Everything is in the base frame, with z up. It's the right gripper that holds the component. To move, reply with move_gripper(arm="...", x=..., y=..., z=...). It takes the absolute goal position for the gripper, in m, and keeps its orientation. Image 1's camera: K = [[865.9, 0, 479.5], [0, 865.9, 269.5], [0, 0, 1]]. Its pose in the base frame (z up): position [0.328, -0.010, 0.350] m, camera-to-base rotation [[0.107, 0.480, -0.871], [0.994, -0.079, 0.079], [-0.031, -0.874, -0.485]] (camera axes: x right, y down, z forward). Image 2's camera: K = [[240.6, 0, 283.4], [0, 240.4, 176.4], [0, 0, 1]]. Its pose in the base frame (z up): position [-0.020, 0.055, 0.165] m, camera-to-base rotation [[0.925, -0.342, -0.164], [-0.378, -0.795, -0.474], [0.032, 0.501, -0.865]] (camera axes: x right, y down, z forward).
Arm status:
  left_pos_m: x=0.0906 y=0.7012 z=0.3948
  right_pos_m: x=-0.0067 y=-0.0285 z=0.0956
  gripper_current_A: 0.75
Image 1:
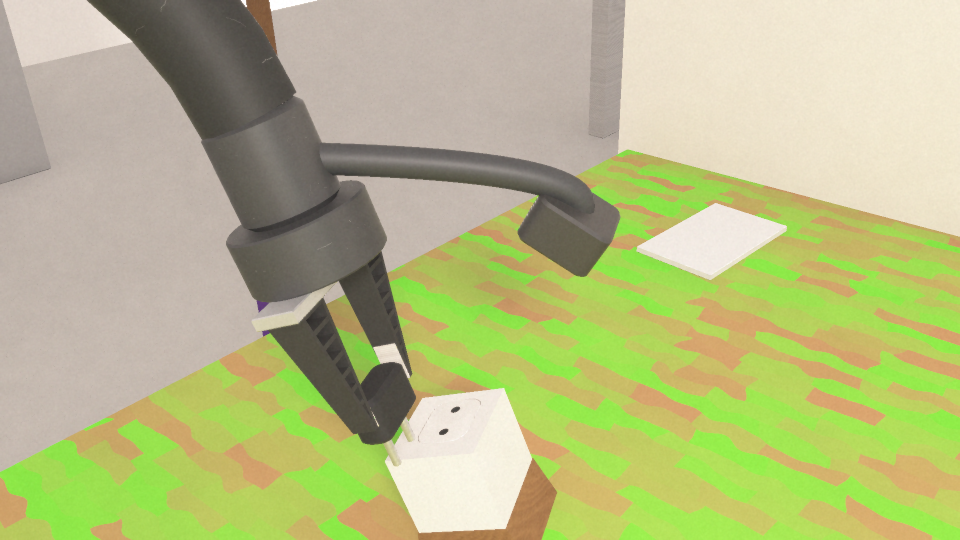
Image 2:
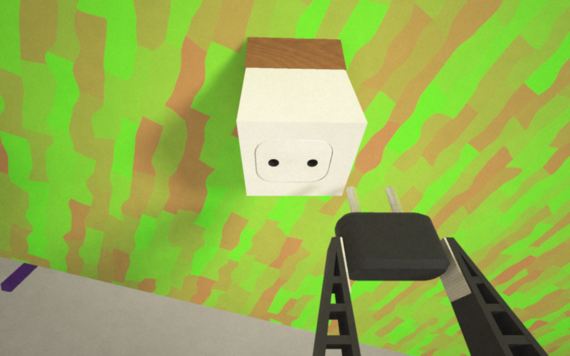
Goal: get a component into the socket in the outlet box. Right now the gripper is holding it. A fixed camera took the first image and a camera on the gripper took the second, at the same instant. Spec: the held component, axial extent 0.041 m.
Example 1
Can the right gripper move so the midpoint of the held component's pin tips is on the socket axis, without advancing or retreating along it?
move_gripper(arm="right", x=-0.0386, y=-0.0077, z=0.0977)
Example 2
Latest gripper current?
0.75 A
